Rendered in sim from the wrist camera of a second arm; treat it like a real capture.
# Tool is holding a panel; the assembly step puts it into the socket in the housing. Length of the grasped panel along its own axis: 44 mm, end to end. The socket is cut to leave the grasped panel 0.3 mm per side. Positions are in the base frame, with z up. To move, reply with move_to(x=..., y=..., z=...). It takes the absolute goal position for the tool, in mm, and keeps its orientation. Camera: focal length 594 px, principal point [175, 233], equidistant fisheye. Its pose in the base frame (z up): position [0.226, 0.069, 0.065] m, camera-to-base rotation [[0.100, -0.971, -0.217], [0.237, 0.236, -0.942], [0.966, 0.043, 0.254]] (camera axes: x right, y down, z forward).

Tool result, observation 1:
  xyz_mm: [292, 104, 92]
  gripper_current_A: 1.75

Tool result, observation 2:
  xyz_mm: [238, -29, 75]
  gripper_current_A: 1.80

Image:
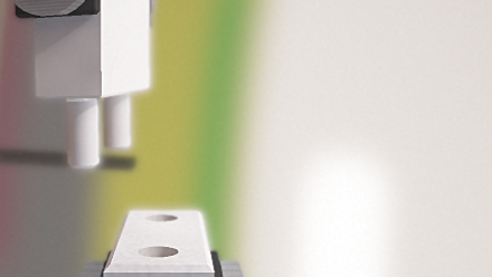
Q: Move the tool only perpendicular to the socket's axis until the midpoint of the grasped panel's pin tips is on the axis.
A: move_to(x=239, y=-15, z=82)

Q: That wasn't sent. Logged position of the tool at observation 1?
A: [292, 104, 92]
